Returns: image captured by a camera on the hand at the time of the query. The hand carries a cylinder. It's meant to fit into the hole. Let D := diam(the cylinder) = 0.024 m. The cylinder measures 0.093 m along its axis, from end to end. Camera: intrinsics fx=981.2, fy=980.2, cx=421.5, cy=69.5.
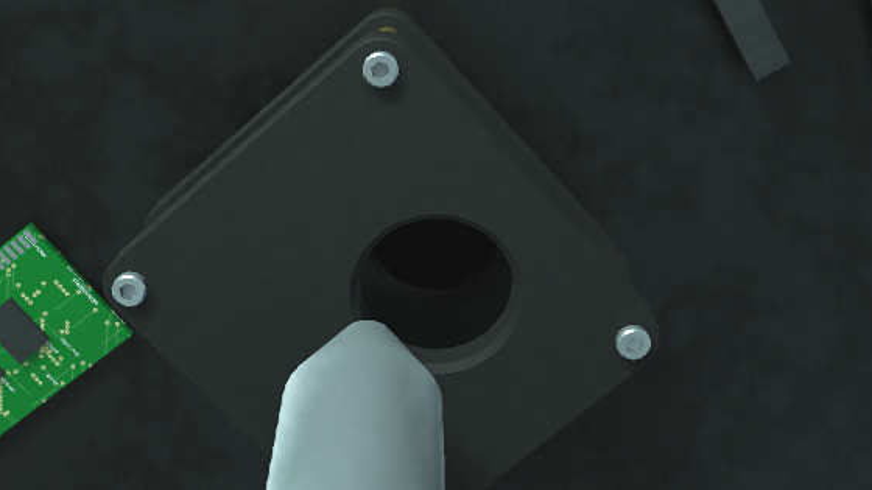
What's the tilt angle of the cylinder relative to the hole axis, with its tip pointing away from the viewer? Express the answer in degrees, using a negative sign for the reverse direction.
-12
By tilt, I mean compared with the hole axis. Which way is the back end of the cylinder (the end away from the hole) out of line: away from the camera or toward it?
Away from the camera
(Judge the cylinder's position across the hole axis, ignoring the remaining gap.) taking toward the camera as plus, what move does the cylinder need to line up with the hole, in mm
+1.8 mm
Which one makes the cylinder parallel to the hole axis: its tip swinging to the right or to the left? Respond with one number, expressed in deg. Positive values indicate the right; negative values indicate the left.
+1
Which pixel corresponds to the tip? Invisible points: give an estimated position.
[367, 341]
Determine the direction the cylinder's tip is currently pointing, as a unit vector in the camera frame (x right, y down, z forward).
[0.00, -0.42, 0.91]
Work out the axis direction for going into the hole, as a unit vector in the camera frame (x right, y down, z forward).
[0.01, -0.22, 0.98]
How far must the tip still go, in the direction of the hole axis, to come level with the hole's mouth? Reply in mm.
14.5 mm
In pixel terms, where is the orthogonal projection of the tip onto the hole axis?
[436, 335]
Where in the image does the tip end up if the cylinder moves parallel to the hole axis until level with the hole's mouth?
[372, 301]
